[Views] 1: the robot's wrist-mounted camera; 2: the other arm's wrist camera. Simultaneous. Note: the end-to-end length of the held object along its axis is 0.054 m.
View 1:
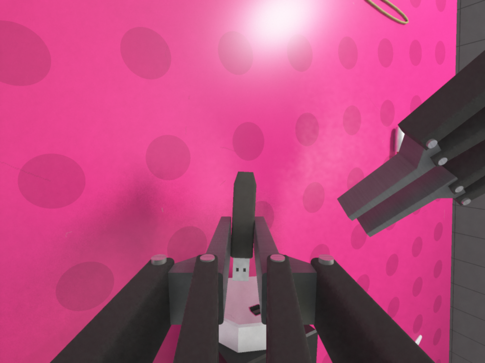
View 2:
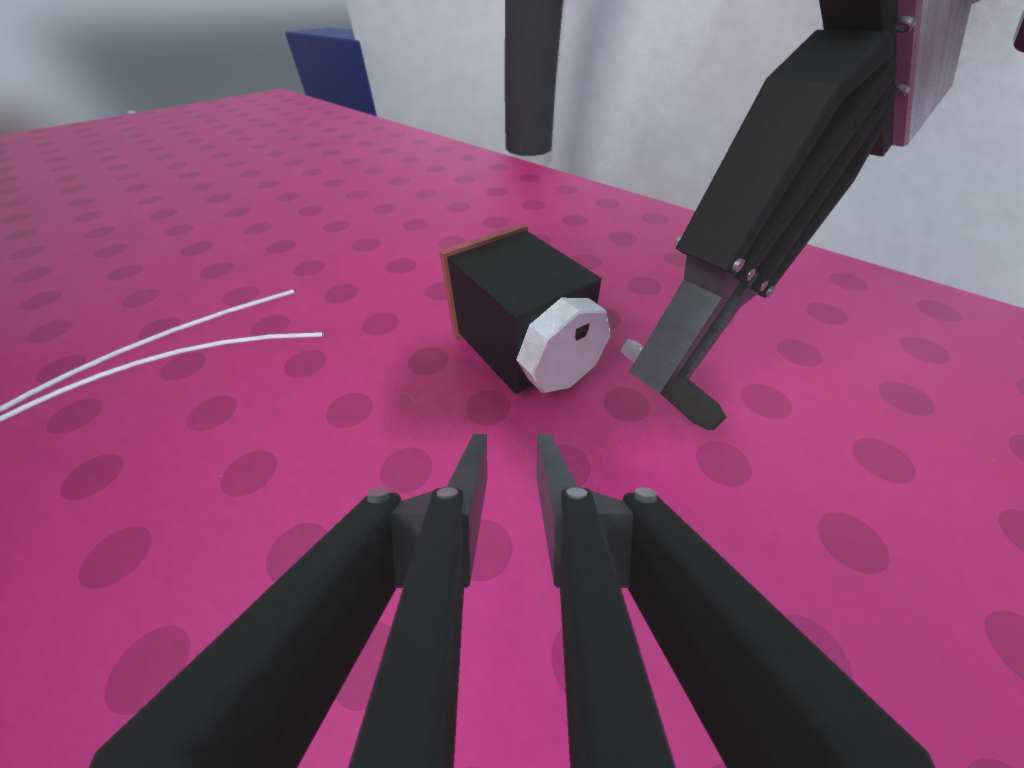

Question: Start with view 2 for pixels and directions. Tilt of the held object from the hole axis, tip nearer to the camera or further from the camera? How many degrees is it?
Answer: 1° further
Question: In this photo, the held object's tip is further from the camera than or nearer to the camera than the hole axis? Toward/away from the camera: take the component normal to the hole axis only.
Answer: Further
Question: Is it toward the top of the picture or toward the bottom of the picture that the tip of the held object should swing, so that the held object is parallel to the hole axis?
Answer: Down
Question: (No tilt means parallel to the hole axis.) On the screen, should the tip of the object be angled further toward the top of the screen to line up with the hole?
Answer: No
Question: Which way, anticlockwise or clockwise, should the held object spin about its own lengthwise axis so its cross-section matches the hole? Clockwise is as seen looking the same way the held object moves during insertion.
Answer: Anticlockwise
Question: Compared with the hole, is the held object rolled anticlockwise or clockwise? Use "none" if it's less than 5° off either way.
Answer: Clockwise
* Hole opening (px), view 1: (257, 309)
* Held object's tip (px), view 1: (240, 278)
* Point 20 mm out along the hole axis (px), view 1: (259, 274)
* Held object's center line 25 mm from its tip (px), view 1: (242, 229)
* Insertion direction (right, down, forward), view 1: [-0.02, 0.99, 0.11]
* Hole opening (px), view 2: (581, 332)
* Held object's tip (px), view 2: (627, 345)
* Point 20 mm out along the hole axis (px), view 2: (609, 354)
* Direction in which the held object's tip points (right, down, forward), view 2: [-0.51, -0.65, 0.57]
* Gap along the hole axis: 20.5 mm
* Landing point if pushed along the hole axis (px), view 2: (598, 324)
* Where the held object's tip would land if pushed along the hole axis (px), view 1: (239, 315)
